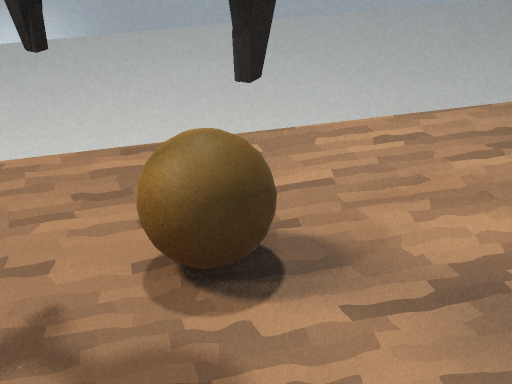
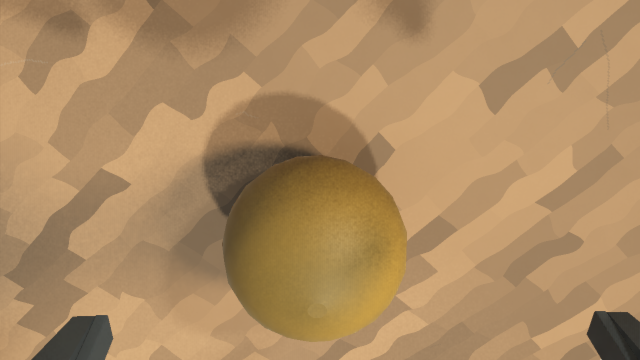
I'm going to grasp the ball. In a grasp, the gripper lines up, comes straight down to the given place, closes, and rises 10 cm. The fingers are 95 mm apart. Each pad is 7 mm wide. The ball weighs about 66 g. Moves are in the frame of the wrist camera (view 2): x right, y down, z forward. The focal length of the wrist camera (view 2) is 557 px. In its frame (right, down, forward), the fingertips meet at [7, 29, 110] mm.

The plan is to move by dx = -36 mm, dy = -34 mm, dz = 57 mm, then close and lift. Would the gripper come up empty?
Yes.

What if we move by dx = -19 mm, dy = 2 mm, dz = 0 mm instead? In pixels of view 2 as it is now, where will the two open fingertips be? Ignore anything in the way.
[12, 336] and [493, 332]
